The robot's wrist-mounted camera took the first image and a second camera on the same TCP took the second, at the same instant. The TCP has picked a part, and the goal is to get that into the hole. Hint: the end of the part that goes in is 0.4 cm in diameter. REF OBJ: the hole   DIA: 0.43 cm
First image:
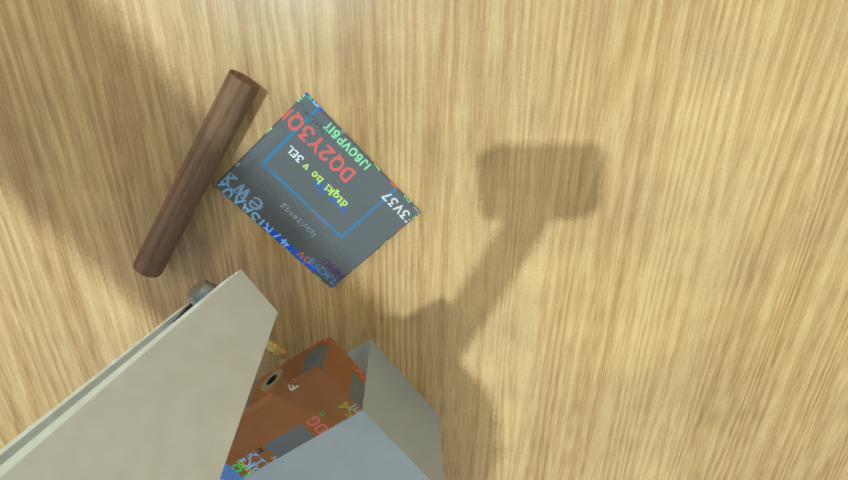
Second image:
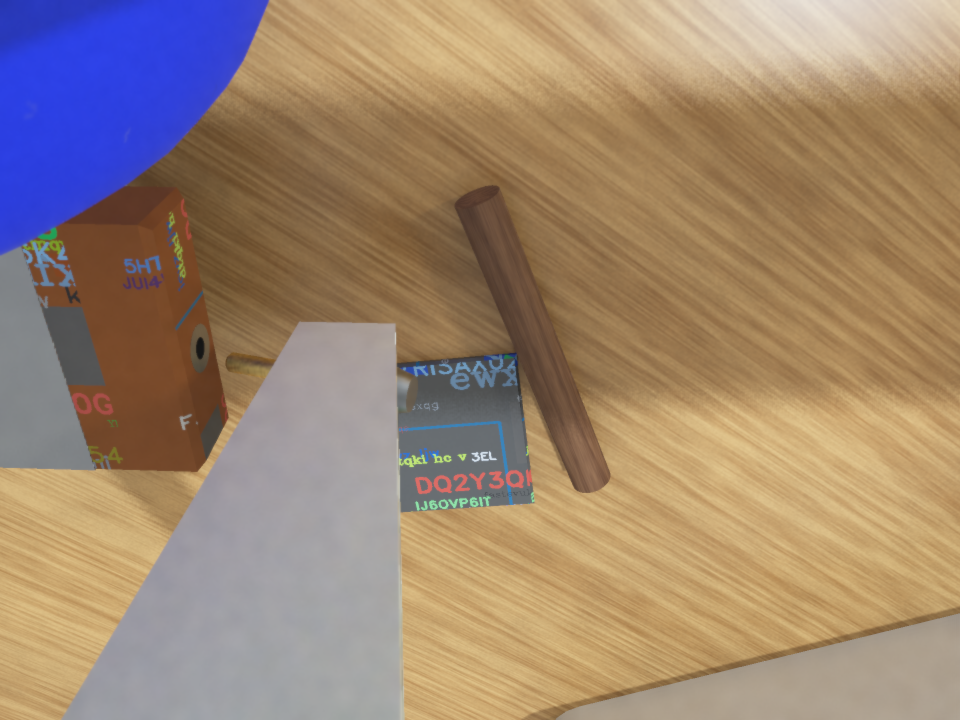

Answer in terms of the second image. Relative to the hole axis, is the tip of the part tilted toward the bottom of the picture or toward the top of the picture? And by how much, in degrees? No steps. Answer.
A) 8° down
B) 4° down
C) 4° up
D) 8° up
D

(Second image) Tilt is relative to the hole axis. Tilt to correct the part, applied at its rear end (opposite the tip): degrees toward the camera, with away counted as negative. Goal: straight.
-10°

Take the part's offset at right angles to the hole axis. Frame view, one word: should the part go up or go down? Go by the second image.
up

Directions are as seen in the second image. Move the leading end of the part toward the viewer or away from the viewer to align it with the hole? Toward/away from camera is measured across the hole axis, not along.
Toward

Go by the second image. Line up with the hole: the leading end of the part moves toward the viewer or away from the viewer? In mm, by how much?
7.3 mm toward

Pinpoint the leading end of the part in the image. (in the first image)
(283, 356)

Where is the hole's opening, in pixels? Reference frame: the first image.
(271, 379)

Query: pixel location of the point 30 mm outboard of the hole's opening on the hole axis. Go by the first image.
(208, 318)

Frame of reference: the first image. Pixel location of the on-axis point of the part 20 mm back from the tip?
(240, 323)

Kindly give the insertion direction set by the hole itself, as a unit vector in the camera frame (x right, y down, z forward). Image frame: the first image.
[0.56, 0.75, 0.34]

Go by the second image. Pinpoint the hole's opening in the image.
(200, 348)

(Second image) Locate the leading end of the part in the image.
(229, 361)

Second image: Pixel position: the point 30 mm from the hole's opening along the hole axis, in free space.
(357, 352)

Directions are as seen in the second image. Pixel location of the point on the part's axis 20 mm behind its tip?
(322, 378)

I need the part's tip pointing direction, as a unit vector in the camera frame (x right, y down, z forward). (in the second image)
[-0.97, -0.16, 0.20]

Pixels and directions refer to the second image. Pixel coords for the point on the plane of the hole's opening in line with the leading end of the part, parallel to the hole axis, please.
(213, 361)

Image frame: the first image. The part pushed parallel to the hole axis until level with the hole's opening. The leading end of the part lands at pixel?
(288, 362)

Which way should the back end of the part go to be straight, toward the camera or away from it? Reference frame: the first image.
Away from the camera, by 11°.

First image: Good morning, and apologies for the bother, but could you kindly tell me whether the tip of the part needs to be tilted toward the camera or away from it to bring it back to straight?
Toward
